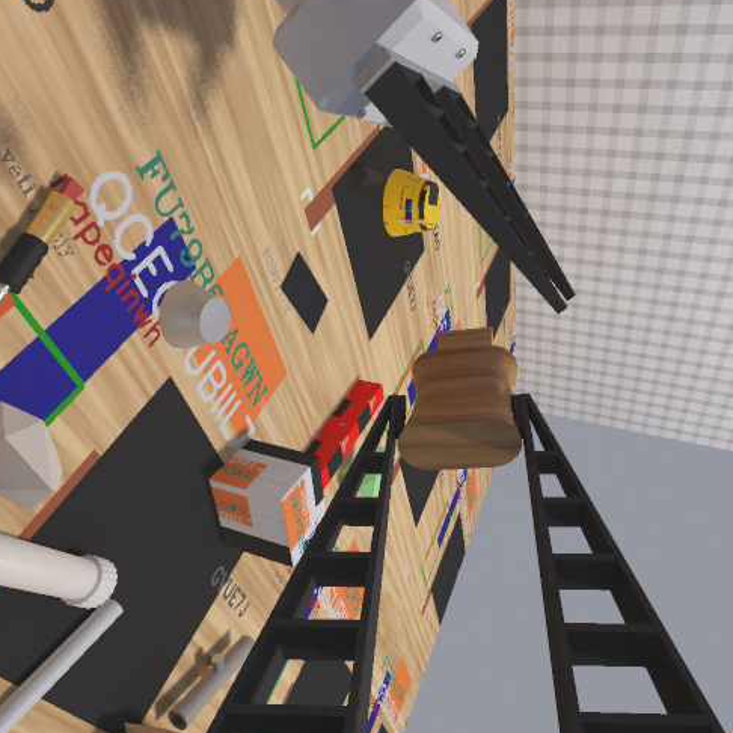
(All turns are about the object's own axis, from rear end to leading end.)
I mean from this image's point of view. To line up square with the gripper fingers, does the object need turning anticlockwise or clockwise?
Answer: Clockwise
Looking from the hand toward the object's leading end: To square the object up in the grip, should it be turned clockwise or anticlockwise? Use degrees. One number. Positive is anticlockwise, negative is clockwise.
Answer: -7.6
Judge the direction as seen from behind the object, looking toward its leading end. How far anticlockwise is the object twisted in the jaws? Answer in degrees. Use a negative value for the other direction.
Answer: 7.6
